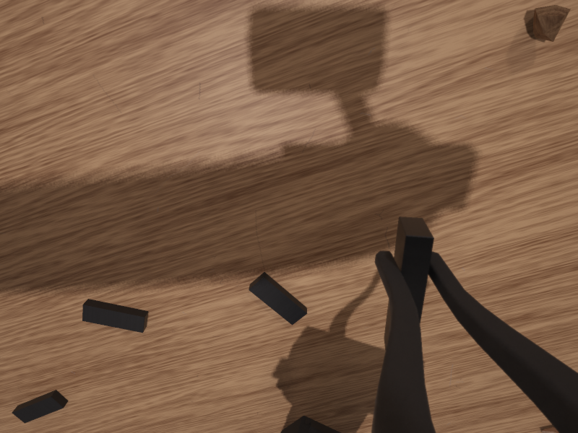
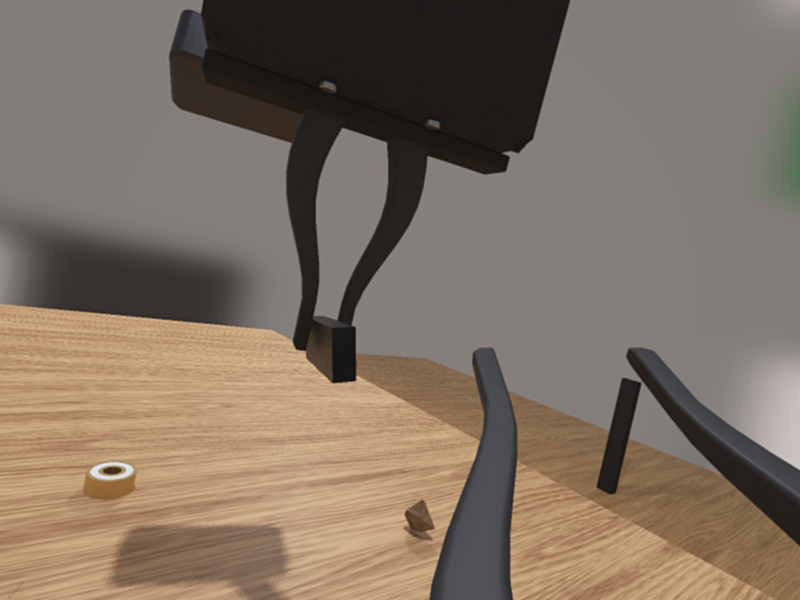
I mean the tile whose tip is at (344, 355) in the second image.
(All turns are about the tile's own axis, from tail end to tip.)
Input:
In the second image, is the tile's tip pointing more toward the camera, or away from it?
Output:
Toward
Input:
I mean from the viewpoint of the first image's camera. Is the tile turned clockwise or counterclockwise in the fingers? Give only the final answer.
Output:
Clockwise
